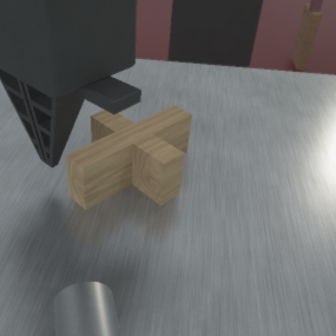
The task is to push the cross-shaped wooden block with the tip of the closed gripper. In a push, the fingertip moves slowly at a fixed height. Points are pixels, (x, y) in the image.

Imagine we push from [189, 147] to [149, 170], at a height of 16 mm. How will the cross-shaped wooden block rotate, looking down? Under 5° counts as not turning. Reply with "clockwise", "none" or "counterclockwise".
clockwise
